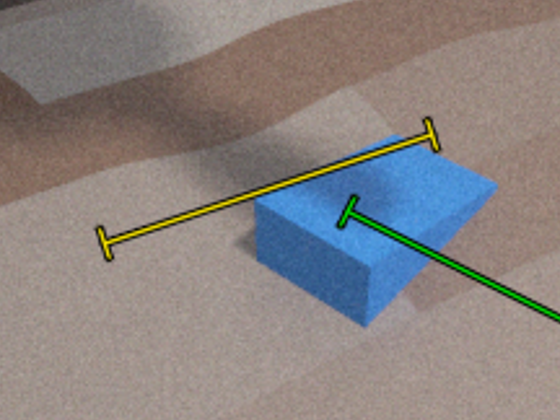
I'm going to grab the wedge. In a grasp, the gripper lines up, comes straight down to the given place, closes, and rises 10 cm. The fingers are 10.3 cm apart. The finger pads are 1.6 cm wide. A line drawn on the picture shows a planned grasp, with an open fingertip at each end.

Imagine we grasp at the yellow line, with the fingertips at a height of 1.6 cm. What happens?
It slips out of the fingers as they lift.
